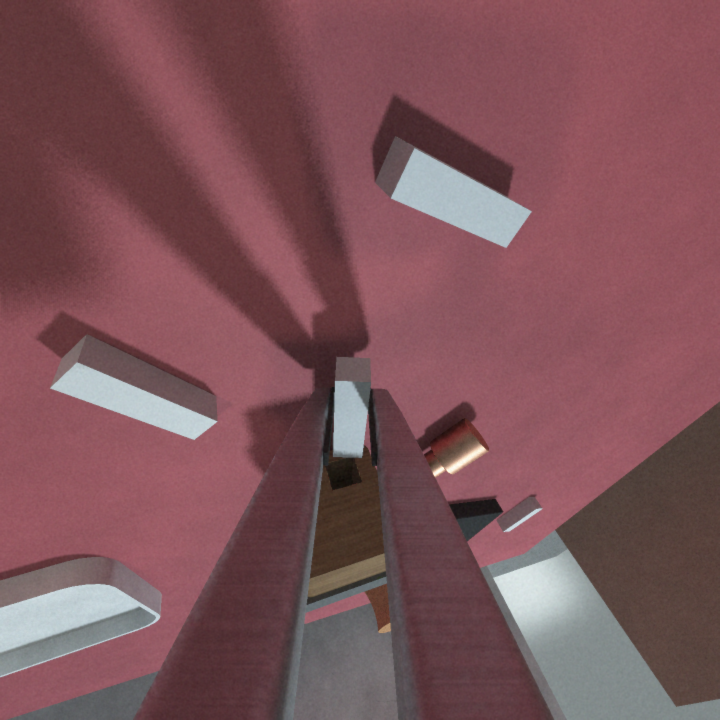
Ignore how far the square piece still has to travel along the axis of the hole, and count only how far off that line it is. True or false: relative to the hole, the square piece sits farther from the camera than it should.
True

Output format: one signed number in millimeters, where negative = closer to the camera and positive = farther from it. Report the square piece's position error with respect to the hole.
2.5

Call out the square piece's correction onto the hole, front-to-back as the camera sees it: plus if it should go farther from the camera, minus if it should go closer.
-2.5 mm

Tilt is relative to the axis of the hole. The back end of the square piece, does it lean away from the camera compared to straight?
Yes

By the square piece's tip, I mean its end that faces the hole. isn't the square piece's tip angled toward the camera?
yes

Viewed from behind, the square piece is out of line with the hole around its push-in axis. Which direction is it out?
Clockwise

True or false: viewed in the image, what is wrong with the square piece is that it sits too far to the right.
True
